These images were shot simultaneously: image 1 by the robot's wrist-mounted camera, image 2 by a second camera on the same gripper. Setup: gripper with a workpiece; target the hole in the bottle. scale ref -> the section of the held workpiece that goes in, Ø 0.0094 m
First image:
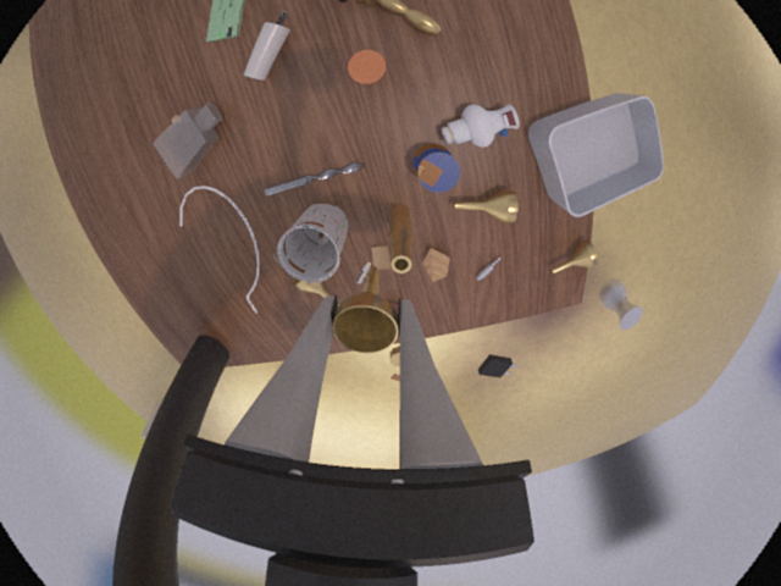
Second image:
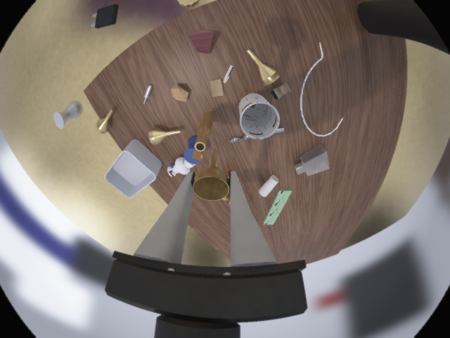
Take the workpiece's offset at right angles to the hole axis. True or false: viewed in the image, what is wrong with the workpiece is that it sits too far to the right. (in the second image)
True
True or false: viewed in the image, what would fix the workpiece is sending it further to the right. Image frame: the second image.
False
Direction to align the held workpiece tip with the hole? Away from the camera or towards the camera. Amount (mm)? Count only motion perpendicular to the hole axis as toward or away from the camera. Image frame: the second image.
Away, 4.5 mm
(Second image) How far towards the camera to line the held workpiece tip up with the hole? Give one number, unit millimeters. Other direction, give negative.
-4.5
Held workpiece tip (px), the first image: [373, 270]
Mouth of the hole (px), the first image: [401, 264]
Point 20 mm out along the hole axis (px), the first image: [401, 279]
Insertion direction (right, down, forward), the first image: [0.02, -0.61, 0.80]
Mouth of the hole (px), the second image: [200, 146]
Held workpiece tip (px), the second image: [214, 151]
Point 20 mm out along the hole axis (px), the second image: [197, 155]
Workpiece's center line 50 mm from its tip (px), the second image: [211, 180]
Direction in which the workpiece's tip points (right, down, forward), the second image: [0.01, -0.66, 0.75]
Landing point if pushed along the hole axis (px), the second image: [215, 146]
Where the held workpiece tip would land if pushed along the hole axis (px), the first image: [374, 262]
